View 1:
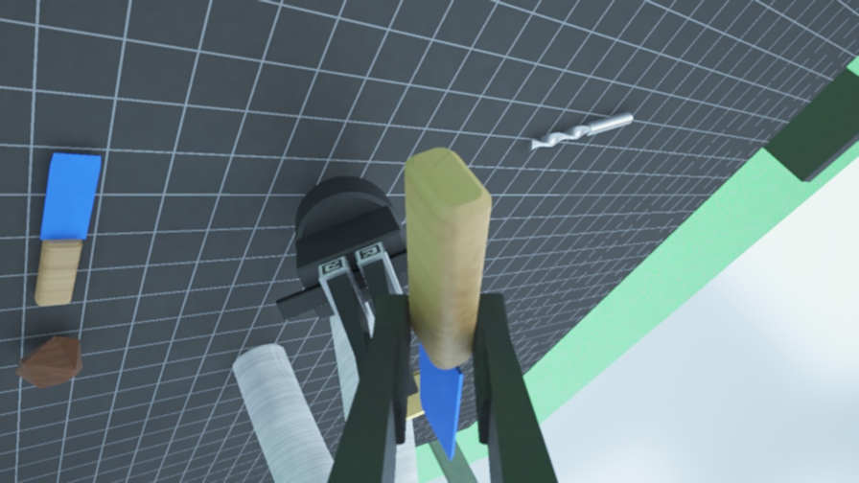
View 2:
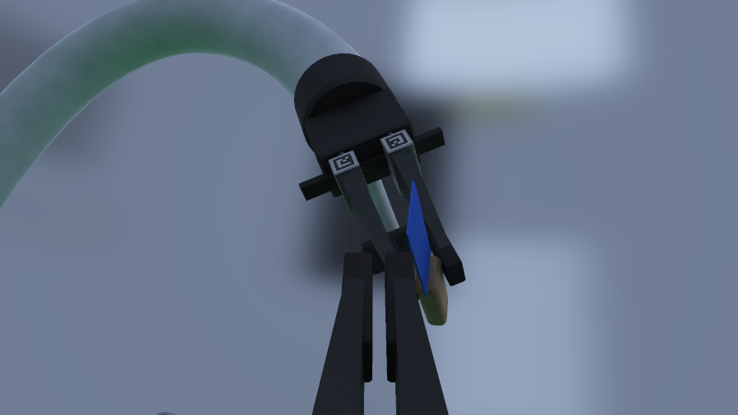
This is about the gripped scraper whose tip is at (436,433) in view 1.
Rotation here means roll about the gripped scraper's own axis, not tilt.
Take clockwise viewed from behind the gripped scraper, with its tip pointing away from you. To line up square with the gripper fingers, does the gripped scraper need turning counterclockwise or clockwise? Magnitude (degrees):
27.9° clockwise
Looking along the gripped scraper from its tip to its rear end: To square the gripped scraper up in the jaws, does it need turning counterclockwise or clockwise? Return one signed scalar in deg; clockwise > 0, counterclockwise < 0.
-27.9
